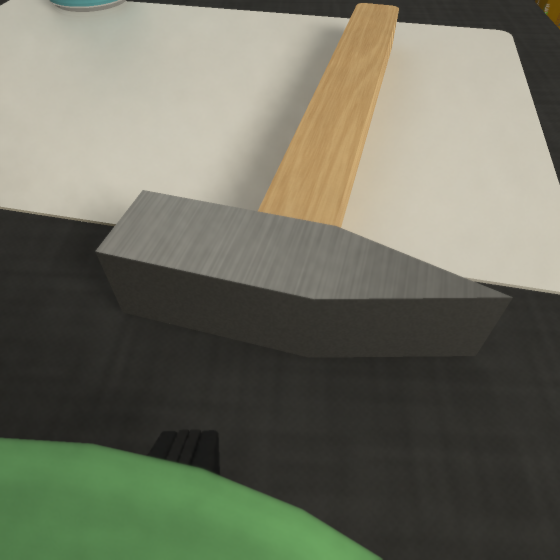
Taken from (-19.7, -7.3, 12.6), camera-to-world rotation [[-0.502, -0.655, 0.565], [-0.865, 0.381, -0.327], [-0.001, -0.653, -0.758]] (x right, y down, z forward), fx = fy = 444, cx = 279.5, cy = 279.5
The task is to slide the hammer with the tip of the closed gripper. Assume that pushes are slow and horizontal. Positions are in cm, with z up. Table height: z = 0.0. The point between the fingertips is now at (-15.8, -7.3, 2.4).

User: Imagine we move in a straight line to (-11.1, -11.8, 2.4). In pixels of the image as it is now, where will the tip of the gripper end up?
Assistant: (267, 259)

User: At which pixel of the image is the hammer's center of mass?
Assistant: (277, 251)

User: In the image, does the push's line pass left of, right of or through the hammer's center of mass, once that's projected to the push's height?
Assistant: Through it

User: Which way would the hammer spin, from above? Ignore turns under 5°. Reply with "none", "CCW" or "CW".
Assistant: none

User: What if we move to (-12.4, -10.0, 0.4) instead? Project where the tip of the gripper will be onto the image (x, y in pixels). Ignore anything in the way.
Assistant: (238, 348)
